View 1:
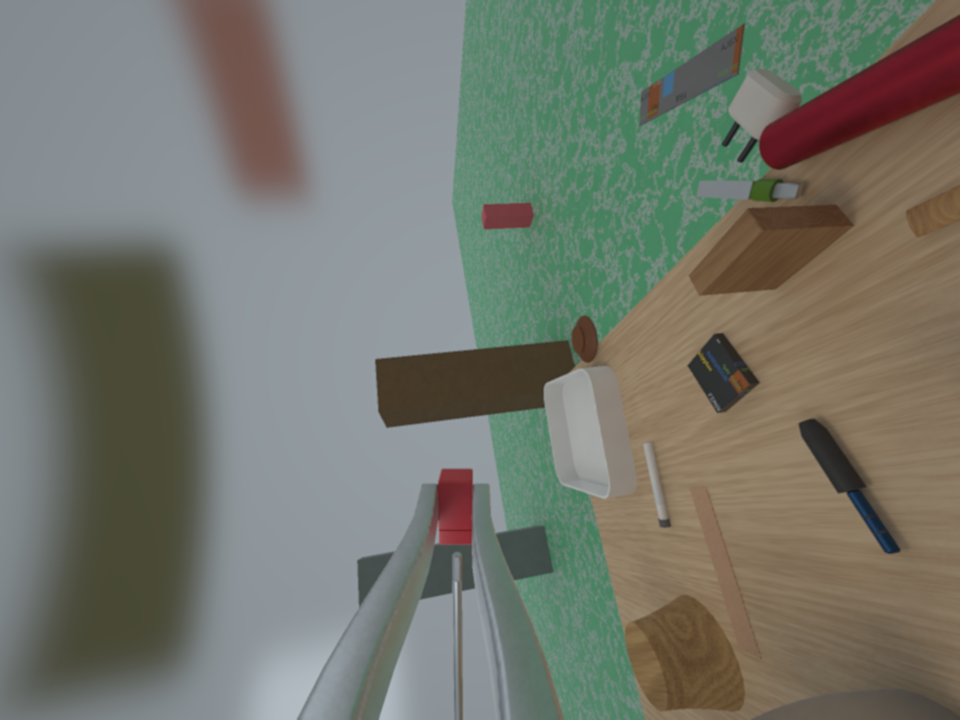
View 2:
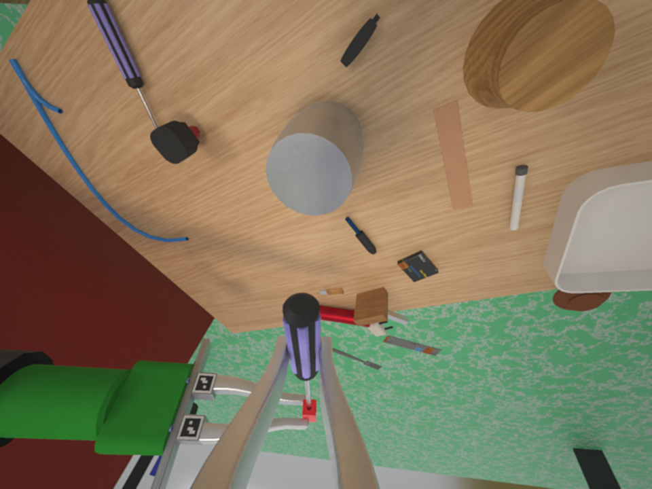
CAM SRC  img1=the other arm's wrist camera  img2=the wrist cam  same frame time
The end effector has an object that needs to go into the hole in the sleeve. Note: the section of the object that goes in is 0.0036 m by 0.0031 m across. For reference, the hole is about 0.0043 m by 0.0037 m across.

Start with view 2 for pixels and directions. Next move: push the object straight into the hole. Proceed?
Yes. It's lined up and straight, so slide it straight in.
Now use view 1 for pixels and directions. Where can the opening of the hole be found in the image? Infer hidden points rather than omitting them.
(456, 535)
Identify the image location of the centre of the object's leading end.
(457, 554)
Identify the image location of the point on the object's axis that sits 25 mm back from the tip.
(457, 614)
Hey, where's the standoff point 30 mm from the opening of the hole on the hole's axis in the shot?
(457, 608)
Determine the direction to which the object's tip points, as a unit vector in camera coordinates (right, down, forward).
[0.00, -0.99, -0.14]
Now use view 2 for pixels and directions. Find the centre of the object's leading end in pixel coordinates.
(309, 405)
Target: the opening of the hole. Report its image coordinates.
(309, 407)
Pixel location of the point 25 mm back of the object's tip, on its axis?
(308, 396)
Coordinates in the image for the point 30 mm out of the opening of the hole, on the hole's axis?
(308, 397)
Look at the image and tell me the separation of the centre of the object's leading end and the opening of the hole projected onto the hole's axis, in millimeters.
8 mm
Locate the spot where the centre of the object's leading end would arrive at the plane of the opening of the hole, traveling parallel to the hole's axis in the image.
(309, 407)
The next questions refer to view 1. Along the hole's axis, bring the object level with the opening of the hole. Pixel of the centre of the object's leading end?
(456, 535)
